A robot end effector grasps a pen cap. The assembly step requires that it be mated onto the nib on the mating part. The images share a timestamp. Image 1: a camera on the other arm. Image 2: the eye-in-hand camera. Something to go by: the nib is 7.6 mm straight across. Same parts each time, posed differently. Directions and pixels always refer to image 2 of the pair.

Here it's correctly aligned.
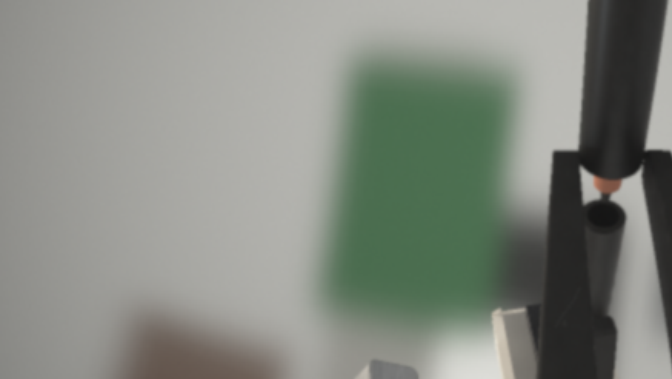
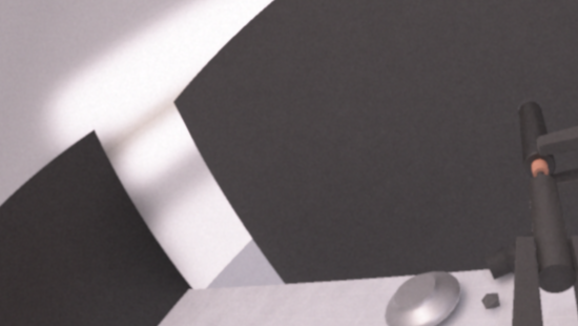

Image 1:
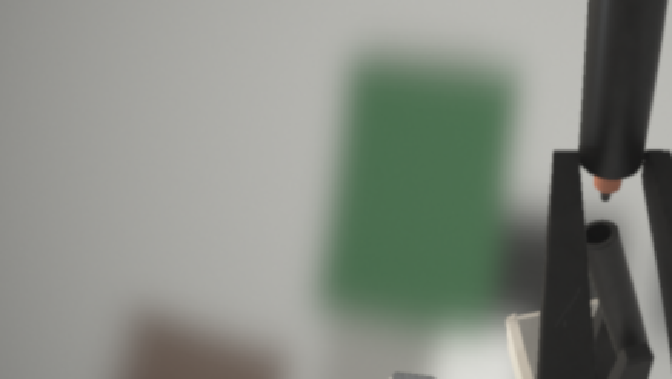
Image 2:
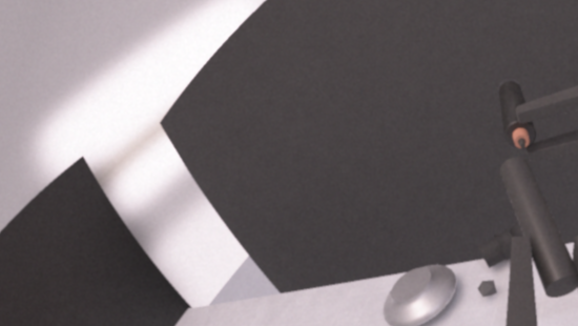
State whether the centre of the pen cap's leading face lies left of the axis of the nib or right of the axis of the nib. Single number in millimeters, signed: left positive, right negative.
5.5

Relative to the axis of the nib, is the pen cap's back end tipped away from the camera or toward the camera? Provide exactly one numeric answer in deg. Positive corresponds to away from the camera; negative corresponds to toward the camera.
16.5

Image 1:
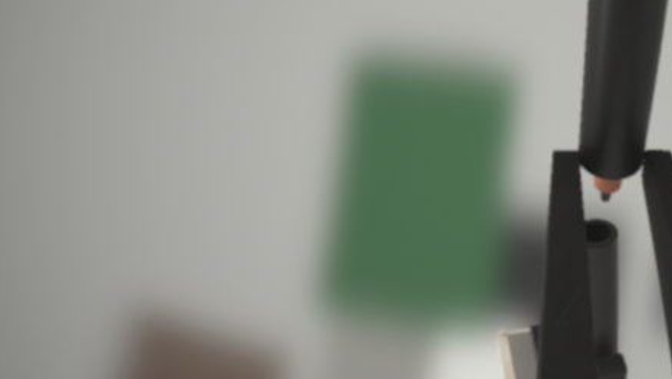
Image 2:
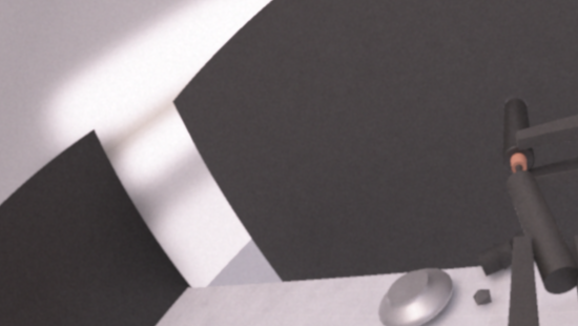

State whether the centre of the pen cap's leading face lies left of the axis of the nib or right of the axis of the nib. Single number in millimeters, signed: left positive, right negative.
-0.4

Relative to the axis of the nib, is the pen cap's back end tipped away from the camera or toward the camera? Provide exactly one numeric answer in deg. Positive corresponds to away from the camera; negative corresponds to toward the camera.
4.2

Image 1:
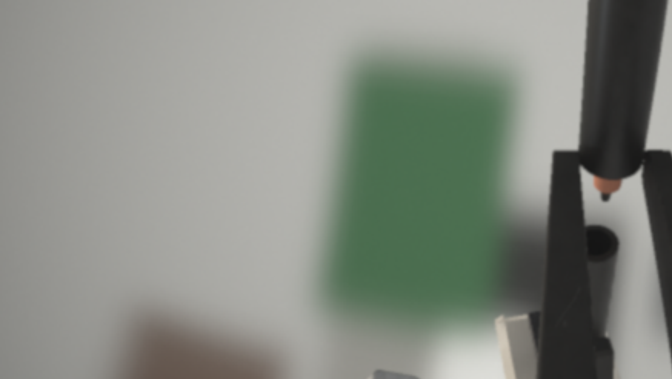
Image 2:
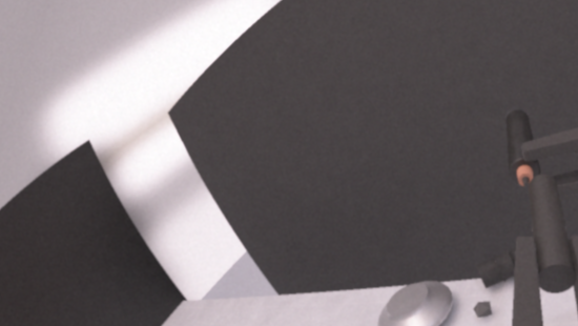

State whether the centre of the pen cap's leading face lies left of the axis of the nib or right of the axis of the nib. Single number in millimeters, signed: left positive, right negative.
-7.0

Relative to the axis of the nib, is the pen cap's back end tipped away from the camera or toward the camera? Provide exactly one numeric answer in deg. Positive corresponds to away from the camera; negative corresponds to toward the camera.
1.5

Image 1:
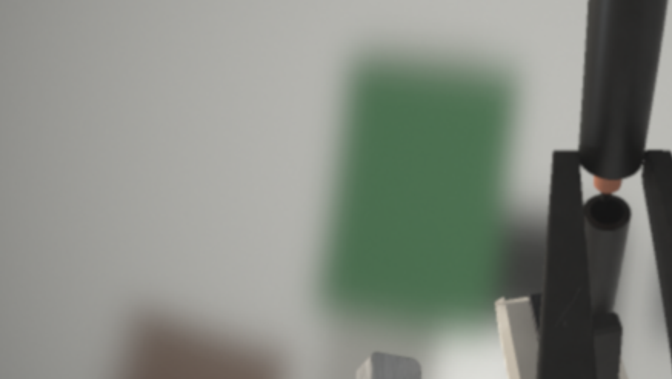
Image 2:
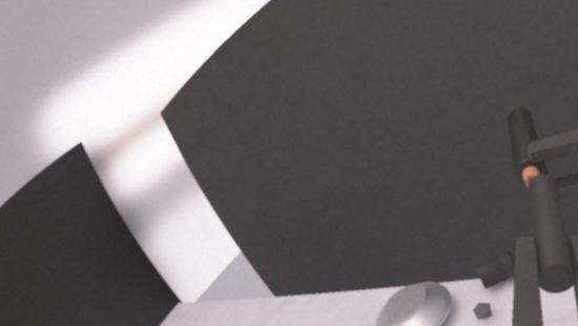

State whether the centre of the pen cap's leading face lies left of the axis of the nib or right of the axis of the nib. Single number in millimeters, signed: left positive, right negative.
-3.9

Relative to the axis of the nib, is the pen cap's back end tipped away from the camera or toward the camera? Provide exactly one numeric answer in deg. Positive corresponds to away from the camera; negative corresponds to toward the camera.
0.7

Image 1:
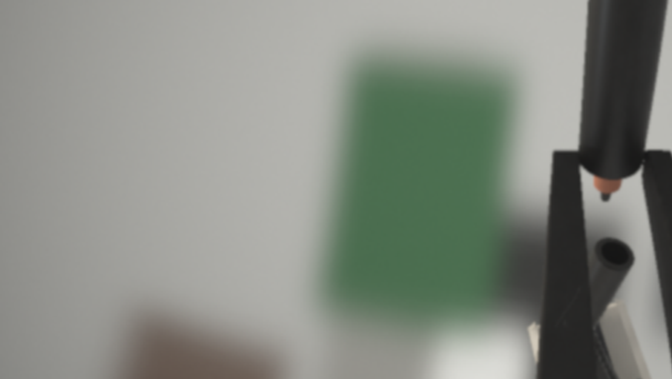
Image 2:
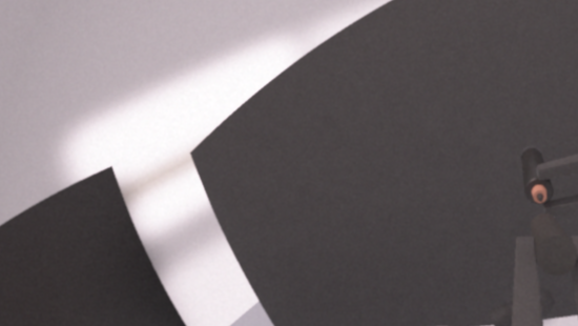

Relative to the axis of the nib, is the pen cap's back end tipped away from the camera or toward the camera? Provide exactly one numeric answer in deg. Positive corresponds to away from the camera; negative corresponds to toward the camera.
-14.1
